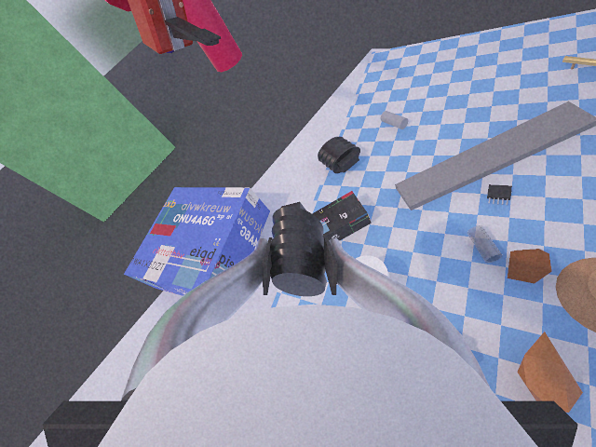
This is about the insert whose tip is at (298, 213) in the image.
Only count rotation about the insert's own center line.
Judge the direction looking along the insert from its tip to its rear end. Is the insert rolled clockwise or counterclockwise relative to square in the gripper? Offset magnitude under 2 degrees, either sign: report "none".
clockwise

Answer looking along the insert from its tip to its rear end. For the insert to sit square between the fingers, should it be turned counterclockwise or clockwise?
counterclockwise
